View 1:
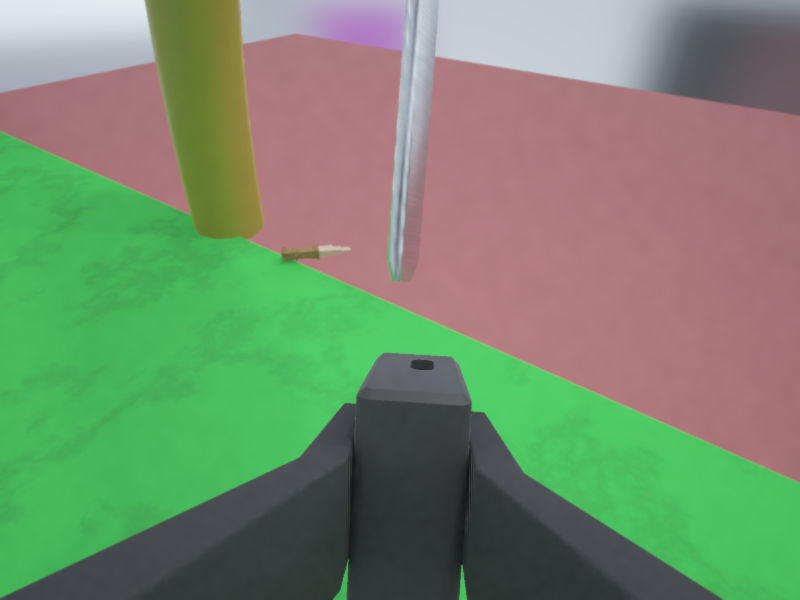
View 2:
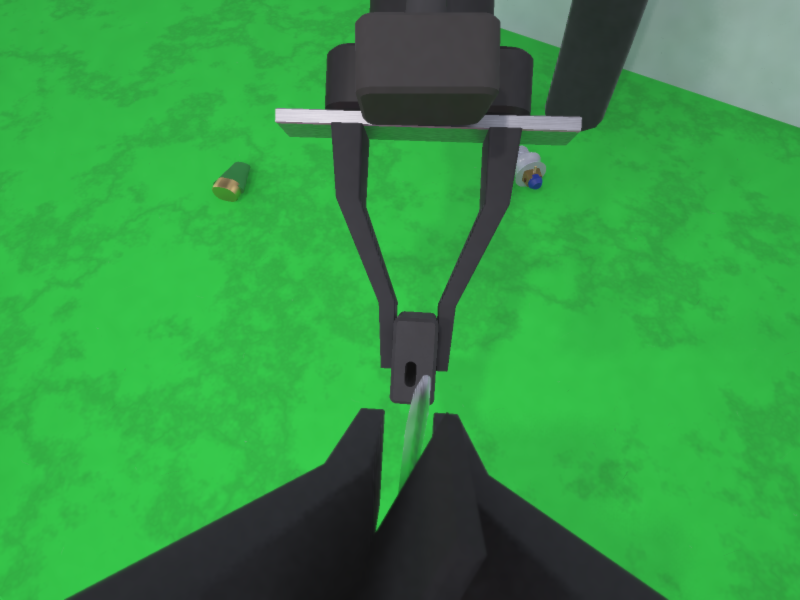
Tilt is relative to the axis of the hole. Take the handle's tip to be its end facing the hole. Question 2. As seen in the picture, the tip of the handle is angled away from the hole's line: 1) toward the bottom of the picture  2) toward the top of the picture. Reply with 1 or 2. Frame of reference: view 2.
1
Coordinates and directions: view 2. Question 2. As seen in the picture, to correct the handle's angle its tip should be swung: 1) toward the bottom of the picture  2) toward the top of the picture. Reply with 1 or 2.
2
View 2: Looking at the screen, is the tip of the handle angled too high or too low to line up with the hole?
Too low
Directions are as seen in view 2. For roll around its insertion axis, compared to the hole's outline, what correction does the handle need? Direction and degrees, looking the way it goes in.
Counterclockwise 27°
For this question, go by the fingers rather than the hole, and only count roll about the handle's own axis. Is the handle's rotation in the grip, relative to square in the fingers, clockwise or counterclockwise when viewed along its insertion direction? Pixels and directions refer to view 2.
Clockwise
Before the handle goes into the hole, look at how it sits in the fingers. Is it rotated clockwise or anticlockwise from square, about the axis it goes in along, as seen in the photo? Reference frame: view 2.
It's rotated clockwise from square.
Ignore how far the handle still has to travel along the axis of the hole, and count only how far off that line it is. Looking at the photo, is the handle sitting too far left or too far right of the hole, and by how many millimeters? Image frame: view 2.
Too far right, 4.7 mm
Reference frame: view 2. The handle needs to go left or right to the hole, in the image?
Left
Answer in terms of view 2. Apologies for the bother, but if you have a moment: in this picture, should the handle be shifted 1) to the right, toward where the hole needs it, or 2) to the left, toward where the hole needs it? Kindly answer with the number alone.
2
